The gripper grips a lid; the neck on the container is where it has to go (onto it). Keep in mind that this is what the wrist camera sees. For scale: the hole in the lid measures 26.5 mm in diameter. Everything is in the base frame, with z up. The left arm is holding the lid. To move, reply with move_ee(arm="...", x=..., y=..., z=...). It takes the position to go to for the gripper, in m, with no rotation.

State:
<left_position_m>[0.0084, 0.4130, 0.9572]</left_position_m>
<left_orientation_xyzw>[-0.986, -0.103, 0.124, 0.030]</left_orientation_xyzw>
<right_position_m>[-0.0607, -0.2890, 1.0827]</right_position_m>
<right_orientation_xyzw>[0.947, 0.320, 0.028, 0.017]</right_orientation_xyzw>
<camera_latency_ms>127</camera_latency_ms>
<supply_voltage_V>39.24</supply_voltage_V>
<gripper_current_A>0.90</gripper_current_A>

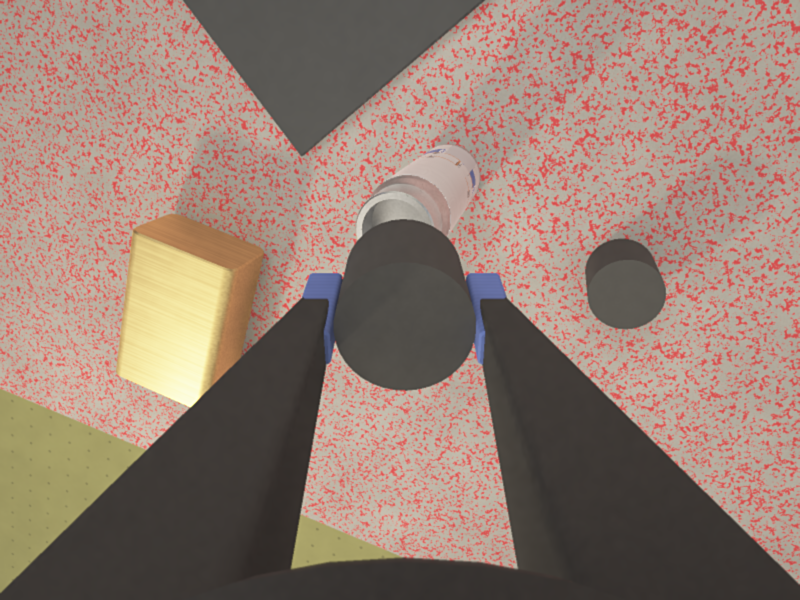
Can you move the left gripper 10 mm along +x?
move_ee(arm="left", x=0.0184, y=0.4130, z=0.9572)
